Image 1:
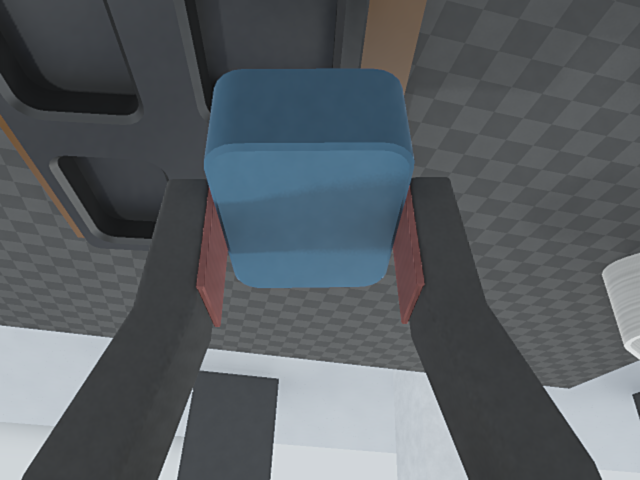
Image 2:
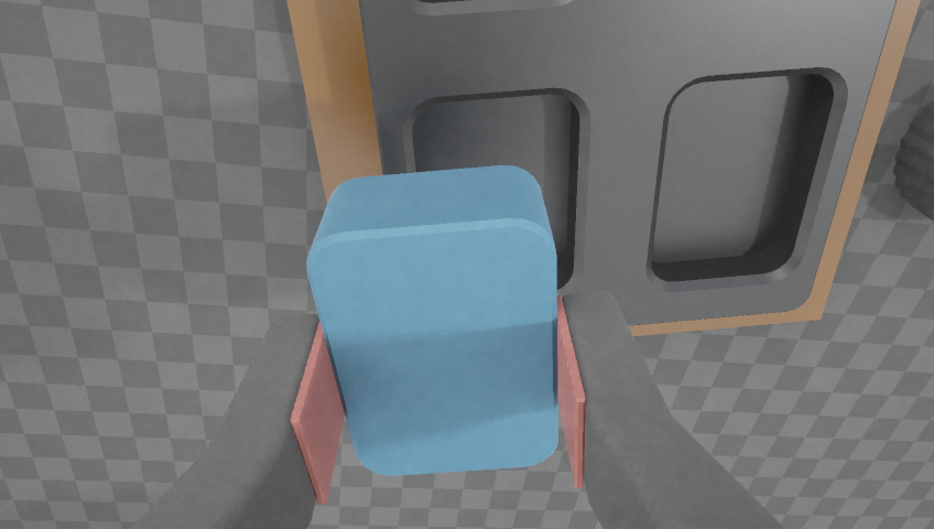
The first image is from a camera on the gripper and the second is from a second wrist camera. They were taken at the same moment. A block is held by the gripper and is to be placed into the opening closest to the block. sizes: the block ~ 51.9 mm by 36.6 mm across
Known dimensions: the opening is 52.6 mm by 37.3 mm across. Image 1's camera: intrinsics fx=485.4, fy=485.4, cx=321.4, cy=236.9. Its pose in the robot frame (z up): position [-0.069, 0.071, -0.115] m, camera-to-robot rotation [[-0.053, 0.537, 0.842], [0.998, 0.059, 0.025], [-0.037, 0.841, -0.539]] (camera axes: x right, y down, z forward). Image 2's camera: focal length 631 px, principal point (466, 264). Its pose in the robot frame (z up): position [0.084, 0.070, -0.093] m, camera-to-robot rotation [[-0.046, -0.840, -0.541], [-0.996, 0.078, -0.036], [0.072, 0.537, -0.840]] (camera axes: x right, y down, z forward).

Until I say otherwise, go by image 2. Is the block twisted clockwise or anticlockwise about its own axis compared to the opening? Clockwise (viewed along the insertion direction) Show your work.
Across its leading end, its midline runs from (355, 303) to (538, 288)
Matched to the opening, that would run from (354, 300) to (538, 291)
So it's rolled about 2° anticlockwise
So: Anticlockwise

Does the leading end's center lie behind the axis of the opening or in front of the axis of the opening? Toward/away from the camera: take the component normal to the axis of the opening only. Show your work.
Image 2: leading end at (446, 295), opening at (499, 211)
Image 1: leading end at (309, 159), opening at (263, 56)
Let g be the gap along the axis, d the offset away from image 2's camera, and s the offset to the right in image 2
s ≈ -13.9 mm
In image 2 it looks 13.0 mm out along the axis: 0.48 g + 0.87 d + 0.09 s = 13.0
In image 1 it looks 19.7 mm out along the axis: 0.61 g - 0.76 d + 0.22 s = 19.7
Solving: g = 34.2 mm, d = -2.5 mm
So: In front

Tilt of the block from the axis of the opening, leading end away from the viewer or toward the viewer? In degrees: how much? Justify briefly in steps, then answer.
If it were straight, the block would be seen about 35° from end-on
It's seen about 35° from end-on
Its rear end leans 35 - 35 = 0°
So: 0°

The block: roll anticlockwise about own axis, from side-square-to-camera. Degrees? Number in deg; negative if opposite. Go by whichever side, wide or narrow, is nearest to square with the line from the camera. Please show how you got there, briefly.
Across its leading end, its midline runs from (355, 303) to (538, 288)
Square to the camera, that would run from (353, 293) to (538, 297)
So it's rolled about 7° anticlockwise
So: +7
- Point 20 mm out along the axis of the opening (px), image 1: (254, 109)
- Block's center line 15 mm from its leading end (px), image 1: (310, 213)
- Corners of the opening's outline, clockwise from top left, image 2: (408, 108), (583, 94), (574, 295), (430, 307)
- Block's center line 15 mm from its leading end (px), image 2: (445, 347)
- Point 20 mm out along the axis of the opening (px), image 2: (511, 255)
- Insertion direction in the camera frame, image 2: [-0.07, -0.54, 0.84]
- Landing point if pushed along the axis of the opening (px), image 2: (439, 211)
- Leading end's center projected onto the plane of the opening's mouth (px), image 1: (316, 63)
